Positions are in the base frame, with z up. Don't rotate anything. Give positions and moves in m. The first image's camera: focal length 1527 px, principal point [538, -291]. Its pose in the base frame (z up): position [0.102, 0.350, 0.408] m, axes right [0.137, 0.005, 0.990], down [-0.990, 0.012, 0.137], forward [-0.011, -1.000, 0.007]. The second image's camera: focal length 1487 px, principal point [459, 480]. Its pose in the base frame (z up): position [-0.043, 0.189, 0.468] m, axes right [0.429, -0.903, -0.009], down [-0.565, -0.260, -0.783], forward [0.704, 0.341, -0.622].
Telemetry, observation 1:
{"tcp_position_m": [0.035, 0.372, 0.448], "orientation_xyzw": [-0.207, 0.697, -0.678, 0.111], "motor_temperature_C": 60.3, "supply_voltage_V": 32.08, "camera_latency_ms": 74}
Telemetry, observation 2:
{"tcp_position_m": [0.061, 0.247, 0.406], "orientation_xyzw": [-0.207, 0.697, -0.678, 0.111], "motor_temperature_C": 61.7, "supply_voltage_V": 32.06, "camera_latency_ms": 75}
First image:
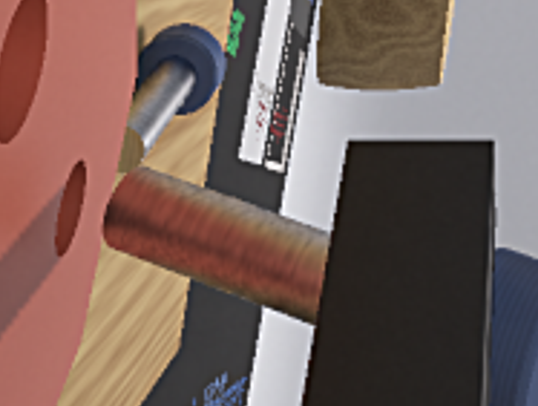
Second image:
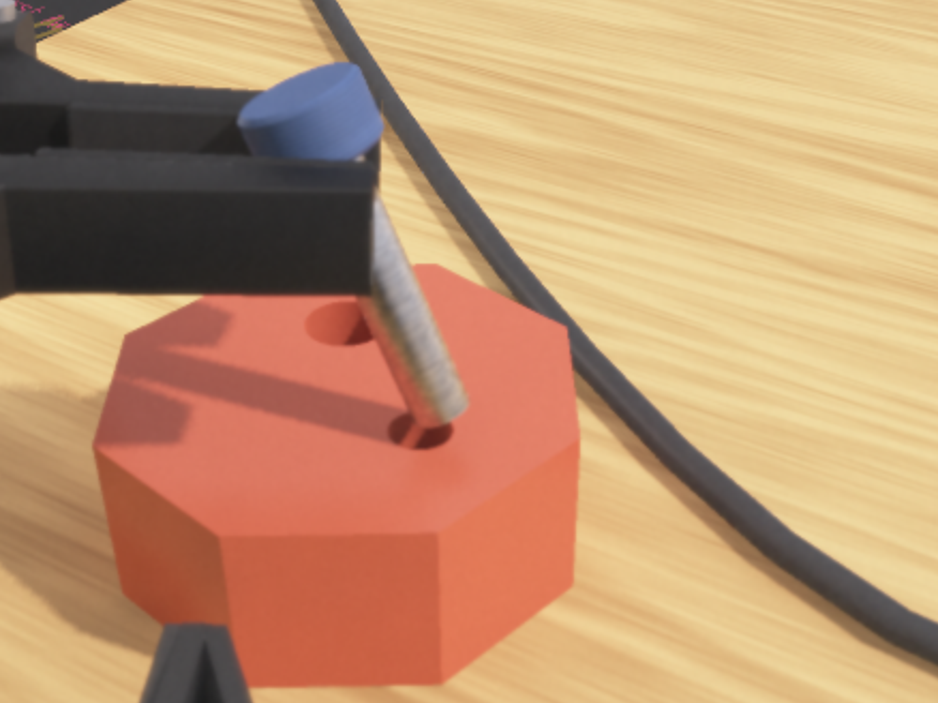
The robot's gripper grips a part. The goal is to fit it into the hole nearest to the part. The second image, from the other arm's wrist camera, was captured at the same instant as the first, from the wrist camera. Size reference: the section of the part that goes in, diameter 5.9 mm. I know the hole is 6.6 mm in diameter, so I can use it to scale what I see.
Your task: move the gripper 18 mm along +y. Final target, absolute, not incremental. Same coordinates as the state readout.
[0.061, 0.265, 0.406]
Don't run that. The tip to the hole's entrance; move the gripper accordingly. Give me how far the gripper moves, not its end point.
[0.000, 0.003, -0.003]
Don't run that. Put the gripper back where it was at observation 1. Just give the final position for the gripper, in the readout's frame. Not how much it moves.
[0.035, 0.372, 0.448]
